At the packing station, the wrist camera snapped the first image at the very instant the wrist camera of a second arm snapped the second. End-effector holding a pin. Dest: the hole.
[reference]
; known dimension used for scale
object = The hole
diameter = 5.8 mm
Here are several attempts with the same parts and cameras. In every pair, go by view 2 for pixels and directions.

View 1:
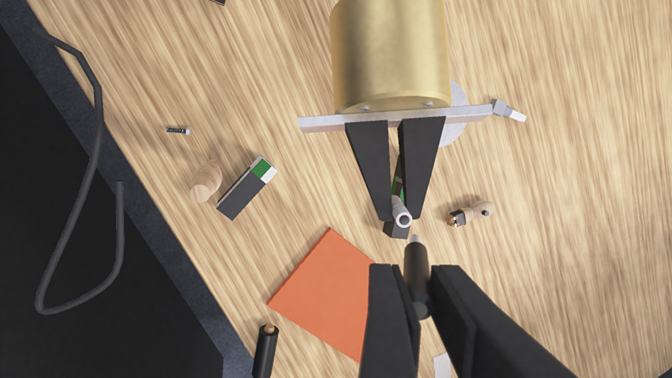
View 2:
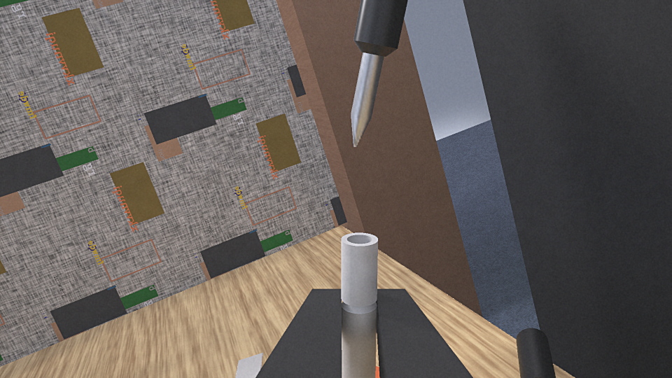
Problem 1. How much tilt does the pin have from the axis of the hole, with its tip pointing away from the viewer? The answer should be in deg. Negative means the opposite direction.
1
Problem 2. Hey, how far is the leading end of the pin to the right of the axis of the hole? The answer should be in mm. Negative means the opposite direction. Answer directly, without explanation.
-1.1
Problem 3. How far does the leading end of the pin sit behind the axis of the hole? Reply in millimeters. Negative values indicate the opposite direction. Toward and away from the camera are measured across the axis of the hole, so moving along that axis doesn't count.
0.2

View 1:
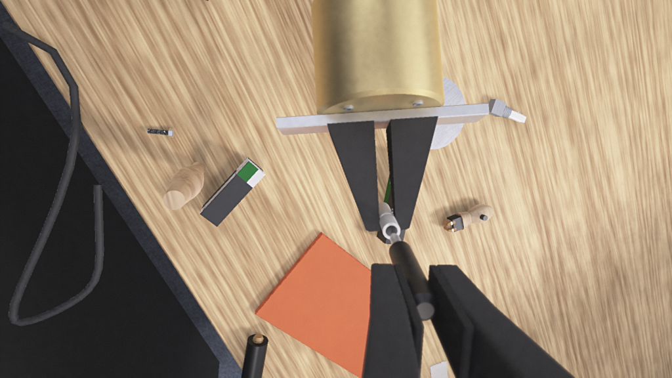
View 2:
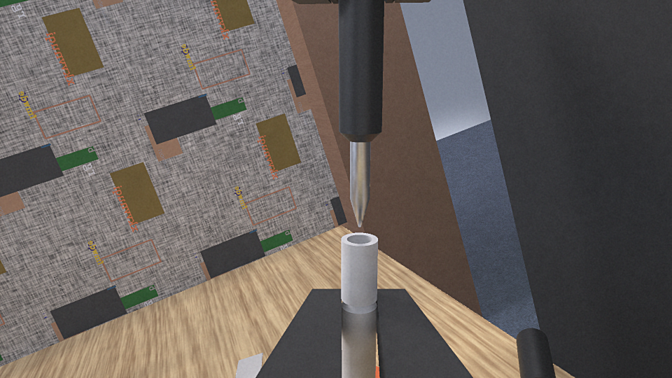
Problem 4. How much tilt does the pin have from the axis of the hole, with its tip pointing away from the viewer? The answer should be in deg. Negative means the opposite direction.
0
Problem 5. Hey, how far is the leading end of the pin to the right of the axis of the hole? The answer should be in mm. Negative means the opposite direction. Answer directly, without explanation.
0.0
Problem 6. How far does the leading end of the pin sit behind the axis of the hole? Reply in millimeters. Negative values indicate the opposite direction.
0.0

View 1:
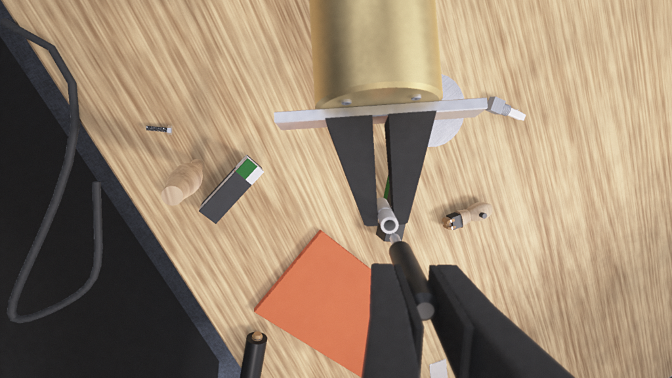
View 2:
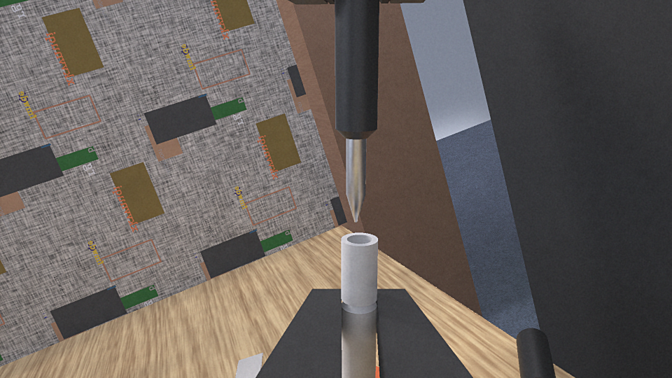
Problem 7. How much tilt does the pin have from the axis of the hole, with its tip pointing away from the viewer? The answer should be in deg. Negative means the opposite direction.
0
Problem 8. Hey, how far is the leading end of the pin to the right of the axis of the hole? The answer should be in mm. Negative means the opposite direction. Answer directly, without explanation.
-0.9
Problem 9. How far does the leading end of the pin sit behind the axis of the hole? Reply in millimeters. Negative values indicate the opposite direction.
2.8

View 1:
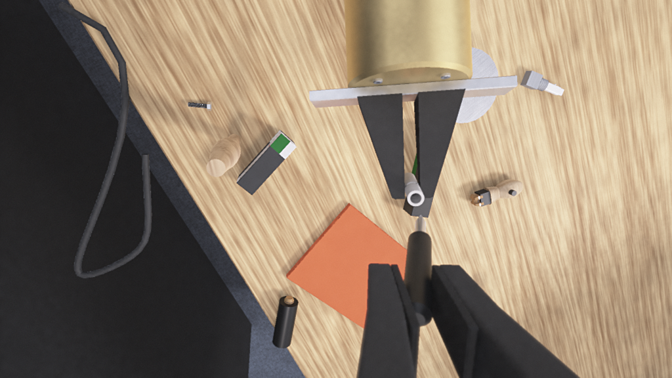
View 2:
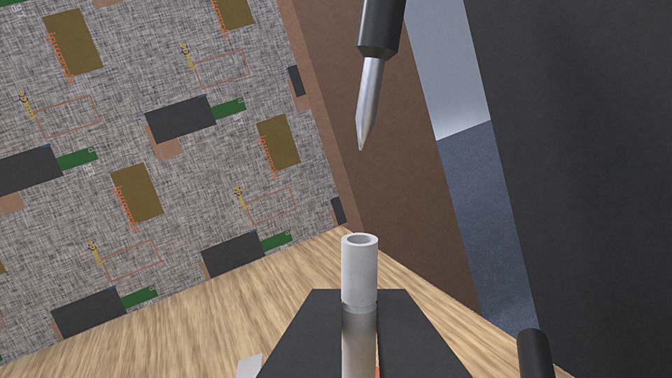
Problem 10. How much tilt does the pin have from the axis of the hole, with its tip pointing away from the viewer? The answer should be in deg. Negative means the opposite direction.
-7
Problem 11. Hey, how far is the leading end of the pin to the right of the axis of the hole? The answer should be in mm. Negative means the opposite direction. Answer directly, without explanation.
0.1
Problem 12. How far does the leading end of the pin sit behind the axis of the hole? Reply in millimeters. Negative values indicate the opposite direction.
1.6
